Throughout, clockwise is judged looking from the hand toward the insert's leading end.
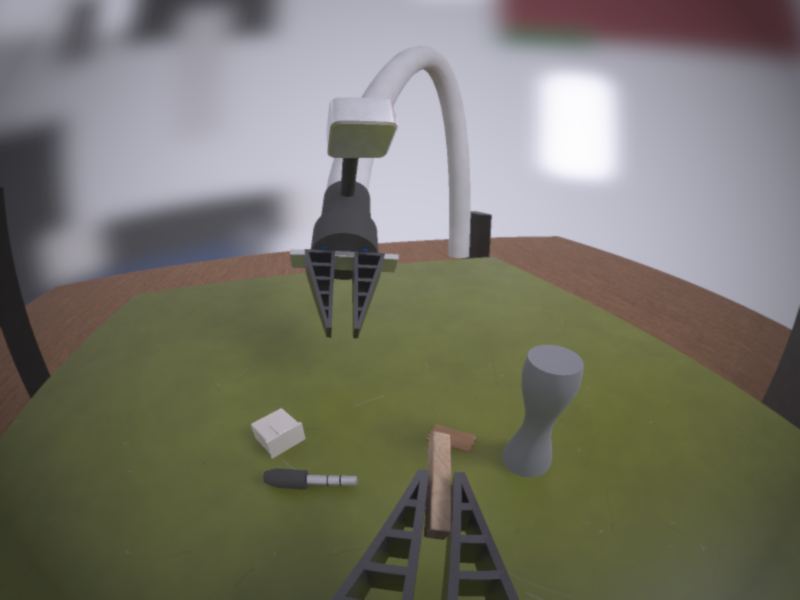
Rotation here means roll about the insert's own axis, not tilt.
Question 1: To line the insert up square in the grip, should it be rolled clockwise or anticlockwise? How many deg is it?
Anticlockwise, 15 degrees
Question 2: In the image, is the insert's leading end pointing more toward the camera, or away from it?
Away
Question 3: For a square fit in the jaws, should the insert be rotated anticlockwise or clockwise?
Anticlockwise
